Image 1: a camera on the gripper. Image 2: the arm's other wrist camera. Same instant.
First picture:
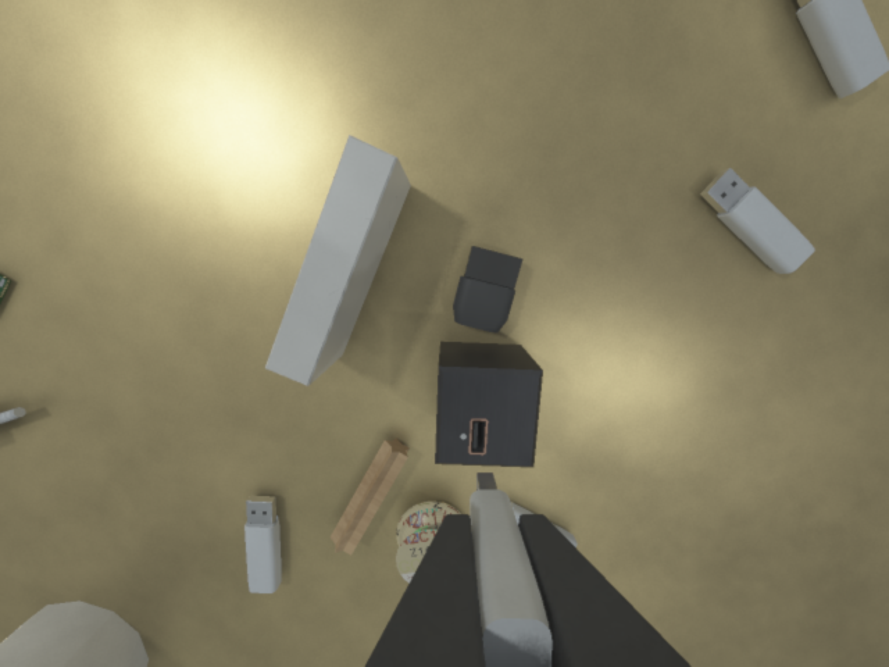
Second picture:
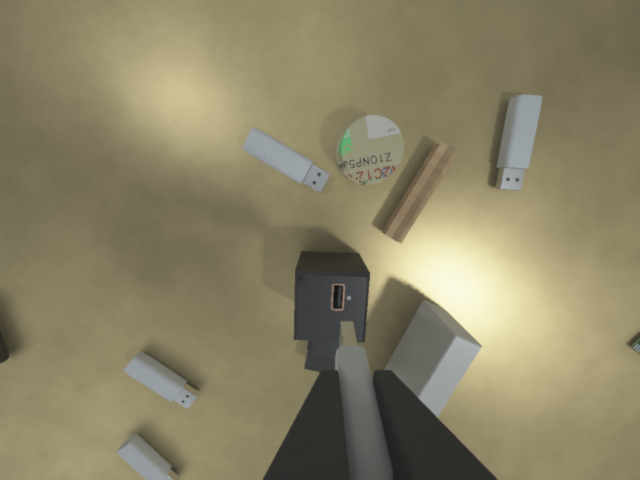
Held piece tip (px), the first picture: (484, 494)
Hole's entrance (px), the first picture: (478, 436)
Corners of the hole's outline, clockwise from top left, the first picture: (472, 420), (486, 420), (484, 453), (470, 452)
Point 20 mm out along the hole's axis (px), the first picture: (484, 469)
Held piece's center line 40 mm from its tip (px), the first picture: (507, 616)
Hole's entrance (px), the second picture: (337, 297)
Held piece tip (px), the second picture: (345, 334)
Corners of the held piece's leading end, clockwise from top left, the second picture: (340, 320), (352, 320), (351, 346), (339, 347)
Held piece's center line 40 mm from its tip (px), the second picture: (365, 466)
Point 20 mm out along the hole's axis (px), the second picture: (340, 317)
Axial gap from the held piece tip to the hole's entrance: 31.7 mm
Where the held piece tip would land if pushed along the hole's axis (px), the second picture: (339, 297)
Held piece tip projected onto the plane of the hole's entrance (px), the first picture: (475, 436)
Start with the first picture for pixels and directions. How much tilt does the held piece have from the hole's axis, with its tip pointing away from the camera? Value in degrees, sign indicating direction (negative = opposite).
11
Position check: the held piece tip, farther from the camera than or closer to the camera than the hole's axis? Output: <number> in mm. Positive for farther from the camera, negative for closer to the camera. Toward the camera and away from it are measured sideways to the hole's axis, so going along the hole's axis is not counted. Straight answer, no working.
-0.2
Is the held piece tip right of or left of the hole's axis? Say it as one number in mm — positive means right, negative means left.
-0.9
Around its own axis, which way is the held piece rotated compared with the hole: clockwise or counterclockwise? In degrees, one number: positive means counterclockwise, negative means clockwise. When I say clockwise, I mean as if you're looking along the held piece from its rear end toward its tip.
2
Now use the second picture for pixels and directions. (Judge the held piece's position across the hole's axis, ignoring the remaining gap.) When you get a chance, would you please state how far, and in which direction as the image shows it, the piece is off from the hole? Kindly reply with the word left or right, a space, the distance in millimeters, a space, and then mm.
right 0.9 mm
